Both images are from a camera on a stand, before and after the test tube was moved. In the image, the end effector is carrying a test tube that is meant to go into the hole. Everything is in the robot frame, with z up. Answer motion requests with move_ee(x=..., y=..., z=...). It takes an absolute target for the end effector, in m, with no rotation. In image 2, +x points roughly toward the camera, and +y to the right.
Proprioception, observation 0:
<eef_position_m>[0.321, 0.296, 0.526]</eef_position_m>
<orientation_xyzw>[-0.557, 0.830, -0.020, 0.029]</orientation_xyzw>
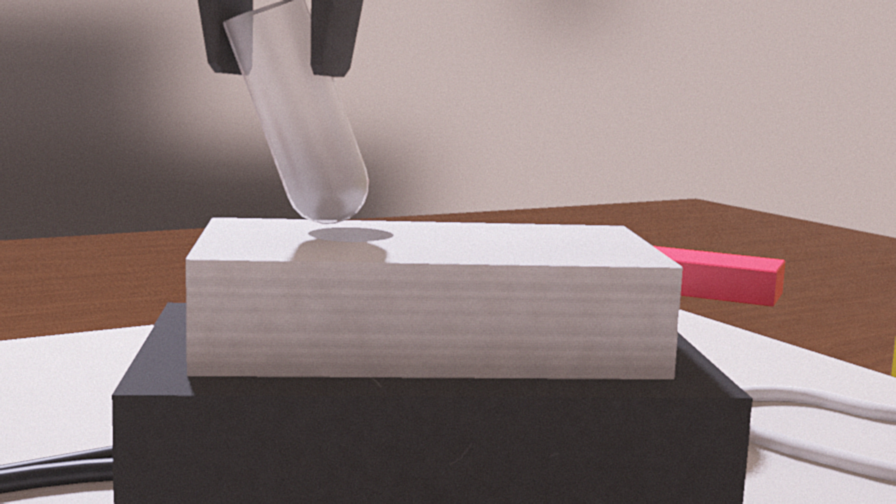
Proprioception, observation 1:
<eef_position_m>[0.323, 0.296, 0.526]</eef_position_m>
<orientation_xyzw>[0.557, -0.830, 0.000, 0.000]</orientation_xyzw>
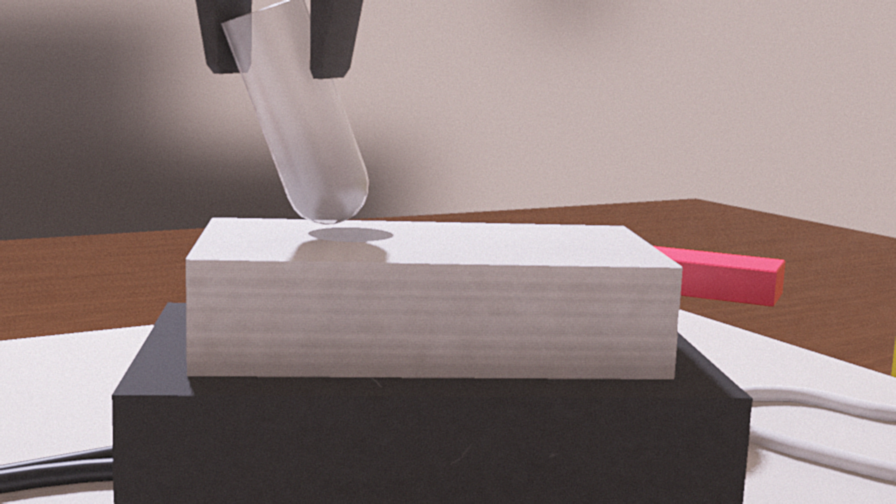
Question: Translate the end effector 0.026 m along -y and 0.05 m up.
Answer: move_ee(x=0.323, y=0.270, z=0.576)
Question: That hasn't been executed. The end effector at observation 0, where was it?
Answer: [0.321, 0.296, 0.526]
